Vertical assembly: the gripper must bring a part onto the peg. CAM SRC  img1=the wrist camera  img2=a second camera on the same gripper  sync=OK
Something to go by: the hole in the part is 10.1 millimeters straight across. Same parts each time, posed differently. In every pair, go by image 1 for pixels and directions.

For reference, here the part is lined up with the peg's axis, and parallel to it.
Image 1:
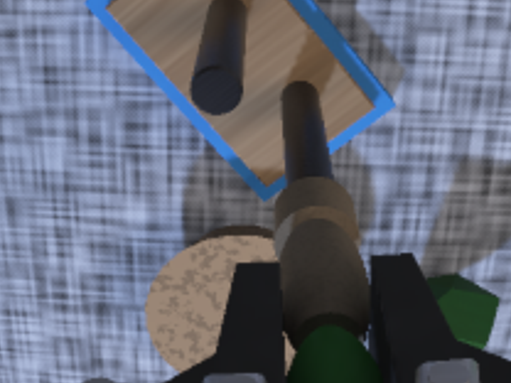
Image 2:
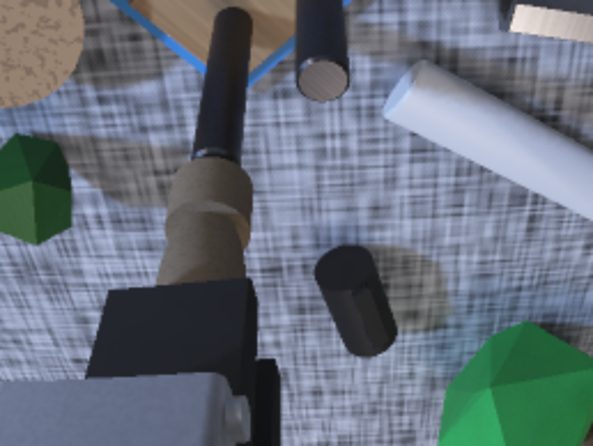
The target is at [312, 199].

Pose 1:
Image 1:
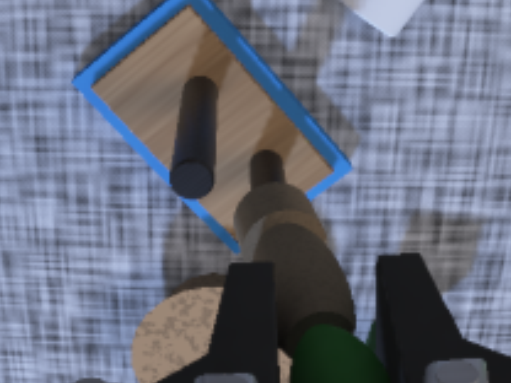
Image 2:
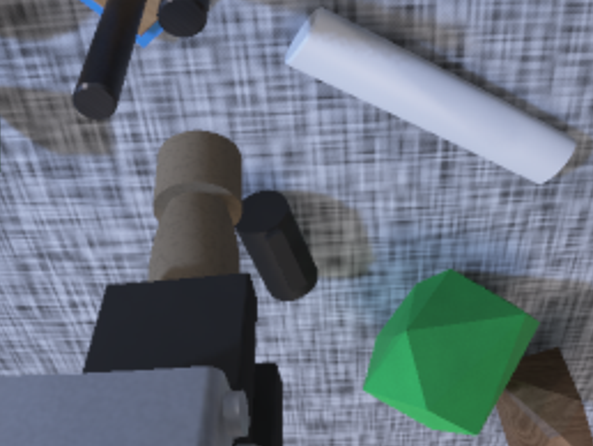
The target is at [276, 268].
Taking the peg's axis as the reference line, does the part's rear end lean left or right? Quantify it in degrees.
7.2° right
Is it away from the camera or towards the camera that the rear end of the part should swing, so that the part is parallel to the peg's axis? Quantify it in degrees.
0.6° away
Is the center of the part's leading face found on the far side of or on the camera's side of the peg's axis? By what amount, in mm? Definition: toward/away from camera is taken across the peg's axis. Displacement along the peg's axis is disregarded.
23.8 mm to the camera's side
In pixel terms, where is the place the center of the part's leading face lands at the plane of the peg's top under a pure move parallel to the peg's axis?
[268, 168]
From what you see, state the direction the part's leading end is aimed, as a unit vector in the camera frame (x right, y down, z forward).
[-0.15, -0.33, 0.93]
